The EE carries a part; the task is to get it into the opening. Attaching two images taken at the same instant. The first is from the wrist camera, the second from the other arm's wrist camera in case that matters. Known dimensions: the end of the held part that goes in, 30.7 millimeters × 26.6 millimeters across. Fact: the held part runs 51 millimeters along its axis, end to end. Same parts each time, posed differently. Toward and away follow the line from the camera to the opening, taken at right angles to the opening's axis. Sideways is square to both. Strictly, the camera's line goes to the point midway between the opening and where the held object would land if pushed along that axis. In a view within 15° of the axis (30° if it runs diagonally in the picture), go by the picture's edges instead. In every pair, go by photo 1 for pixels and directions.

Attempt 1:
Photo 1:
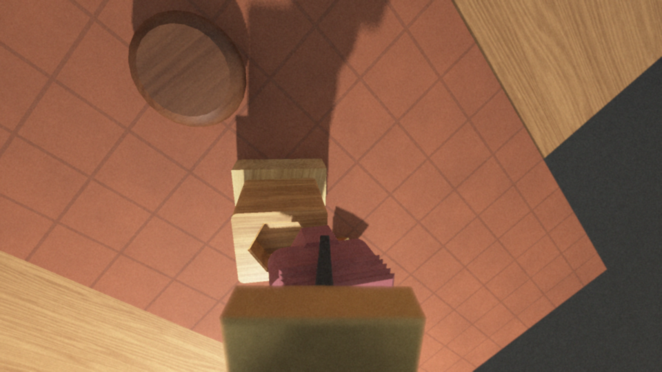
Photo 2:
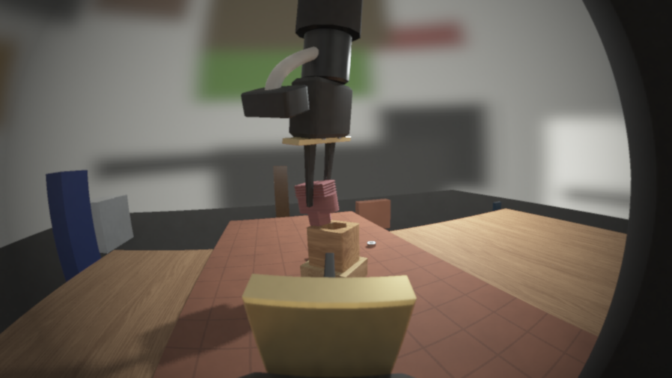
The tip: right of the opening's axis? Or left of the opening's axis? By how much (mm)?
17.9 mm right

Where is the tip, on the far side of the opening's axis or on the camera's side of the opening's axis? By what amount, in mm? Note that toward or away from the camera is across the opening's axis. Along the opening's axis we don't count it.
1.2 mm to the far side

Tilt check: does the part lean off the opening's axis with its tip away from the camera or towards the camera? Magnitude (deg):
4.9 degrees away

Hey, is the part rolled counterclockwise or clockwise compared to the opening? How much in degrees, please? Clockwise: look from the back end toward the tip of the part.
0.0 degrees
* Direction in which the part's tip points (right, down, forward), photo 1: [-0.27, -0.28, 0.92]

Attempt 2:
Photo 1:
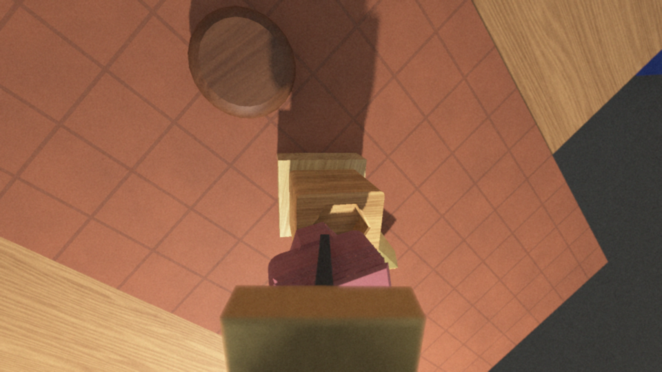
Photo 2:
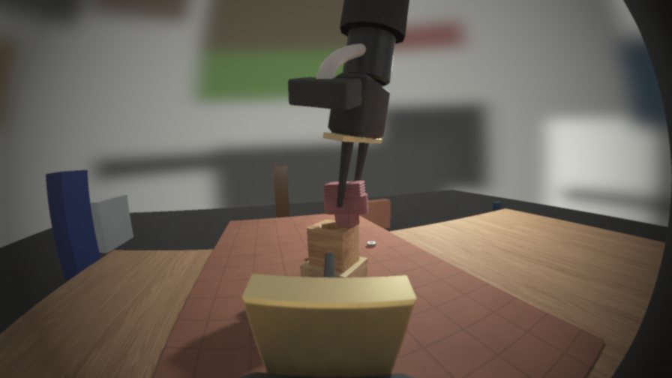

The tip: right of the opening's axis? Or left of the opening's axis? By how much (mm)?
17.1 mm left

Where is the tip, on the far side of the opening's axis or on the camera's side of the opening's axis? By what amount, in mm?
1.0 mm to the far side

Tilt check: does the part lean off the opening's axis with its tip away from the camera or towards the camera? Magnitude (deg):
1.1 degrees away

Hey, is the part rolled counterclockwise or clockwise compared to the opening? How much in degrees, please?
13.3 degrees counterclockwise
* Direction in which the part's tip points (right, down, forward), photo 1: [-0.27, -0.28, 0.92]

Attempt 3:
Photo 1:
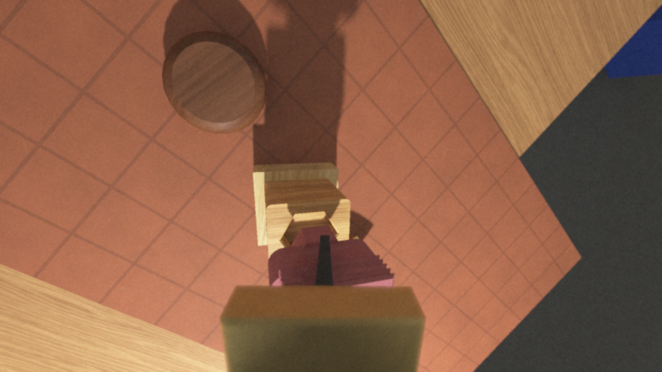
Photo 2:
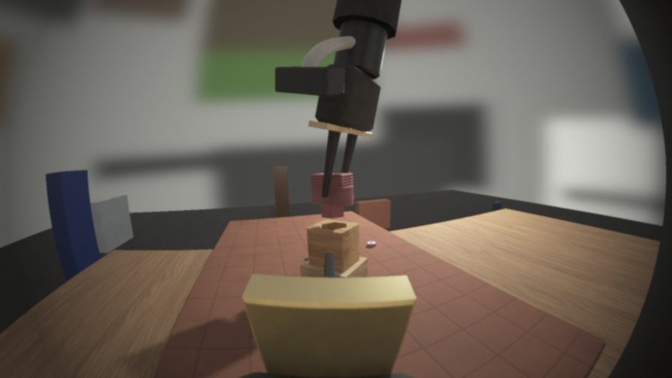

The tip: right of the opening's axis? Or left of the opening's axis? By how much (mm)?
0.0 mm

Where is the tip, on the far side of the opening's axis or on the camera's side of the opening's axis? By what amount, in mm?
0.0 mm

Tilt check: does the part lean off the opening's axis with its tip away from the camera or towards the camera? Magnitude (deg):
0.0 degrees

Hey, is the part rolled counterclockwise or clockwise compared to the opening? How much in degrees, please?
0.0 degrees
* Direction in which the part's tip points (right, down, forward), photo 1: [-0.27, -0.28, 0.92]

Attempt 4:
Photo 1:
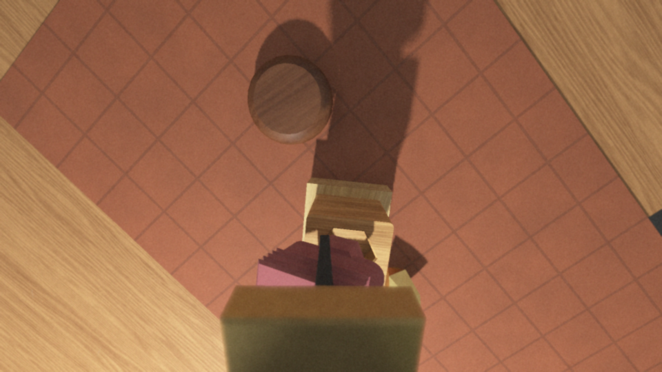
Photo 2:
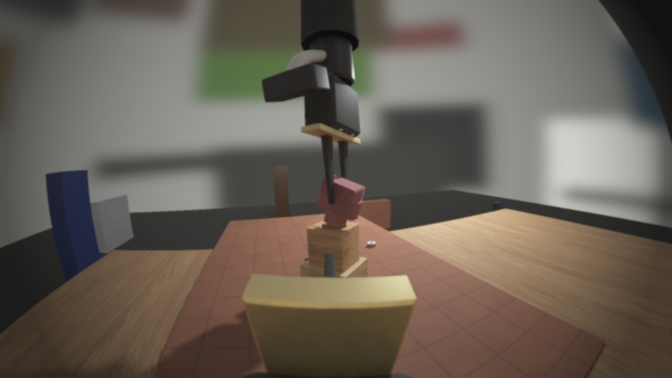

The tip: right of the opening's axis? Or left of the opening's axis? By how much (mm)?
2.2 mm left

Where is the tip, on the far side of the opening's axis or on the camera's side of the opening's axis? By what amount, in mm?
0.2 mm to the camera's side

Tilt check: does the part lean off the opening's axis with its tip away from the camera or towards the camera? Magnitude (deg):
5.9 degrees away

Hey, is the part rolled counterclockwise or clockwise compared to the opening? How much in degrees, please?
1.2 degrees clockwise
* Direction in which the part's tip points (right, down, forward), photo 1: [0.36, -0.10, 0.93]

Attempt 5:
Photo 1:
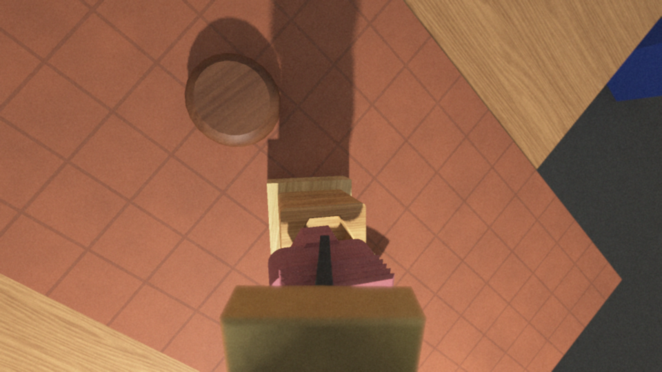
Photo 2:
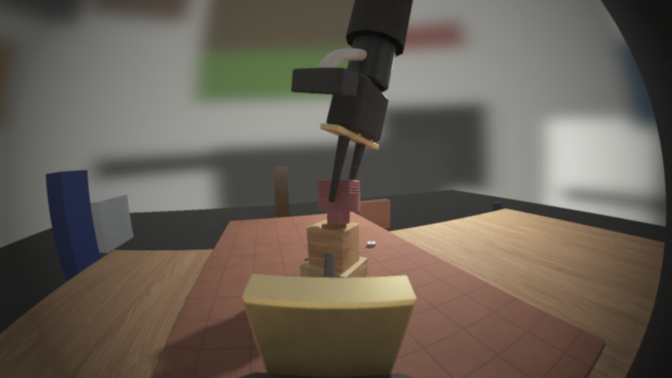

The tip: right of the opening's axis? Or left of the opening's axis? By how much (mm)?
6.7 mm left

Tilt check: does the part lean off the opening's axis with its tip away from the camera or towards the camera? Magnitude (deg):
8.2 degrees towards

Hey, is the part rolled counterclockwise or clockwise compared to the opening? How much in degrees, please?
0.0 degrees
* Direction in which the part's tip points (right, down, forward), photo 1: [-0.27, -0.28, 0.92]
